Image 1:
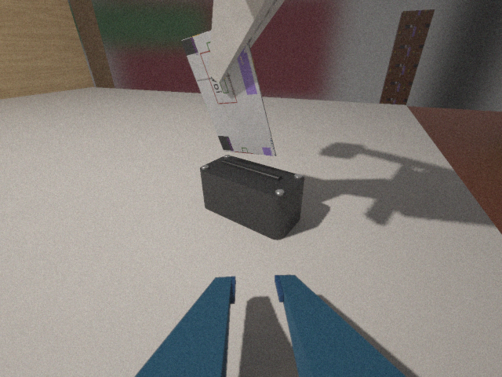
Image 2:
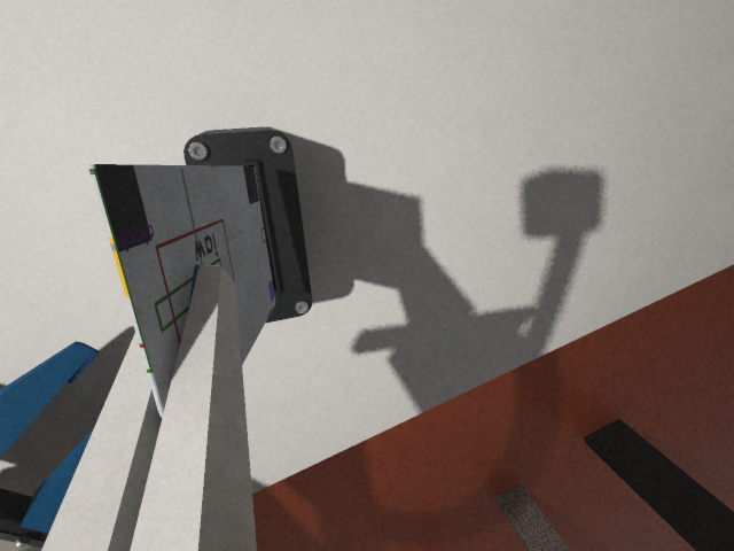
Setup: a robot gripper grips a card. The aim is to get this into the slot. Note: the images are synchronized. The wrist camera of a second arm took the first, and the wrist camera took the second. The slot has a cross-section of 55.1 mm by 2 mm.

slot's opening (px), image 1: [249, 167]
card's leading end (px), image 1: [247, 153]
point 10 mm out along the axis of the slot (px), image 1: [249, 156]
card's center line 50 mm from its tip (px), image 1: [227, 91]
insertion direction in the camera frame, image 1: [0.01, 0.87, 0.50]
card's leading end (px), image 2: [264, 238]
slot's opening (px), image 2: [264, 233]
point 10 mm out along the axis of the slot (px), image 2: [265, 240]
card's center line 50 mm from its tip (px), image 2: [220, 276]
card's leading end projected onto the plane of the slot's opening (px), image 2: [263, 229]
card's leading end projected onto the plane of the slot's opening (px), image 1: [248, 167]
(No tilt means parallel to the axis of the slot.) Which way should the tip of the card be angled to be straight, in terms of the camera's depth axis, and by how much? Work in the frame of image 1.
Toward the camera, 6°
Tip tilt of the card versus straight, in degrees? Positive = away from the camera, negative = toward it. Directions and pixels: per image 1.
+6°
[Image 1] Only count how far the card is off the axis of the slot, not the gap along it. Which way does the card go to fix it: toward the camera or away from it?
Toward the camera, 1 mm.
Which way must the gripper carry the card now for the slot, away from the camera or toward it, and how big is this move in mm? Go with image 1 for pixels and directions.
Toward the camera, 1 mm.
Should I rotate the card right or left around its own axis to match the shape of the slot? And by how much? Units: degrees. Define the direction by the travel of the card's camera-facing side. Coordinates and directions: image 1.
0°
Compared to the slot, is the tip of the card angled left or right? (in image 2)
Right.
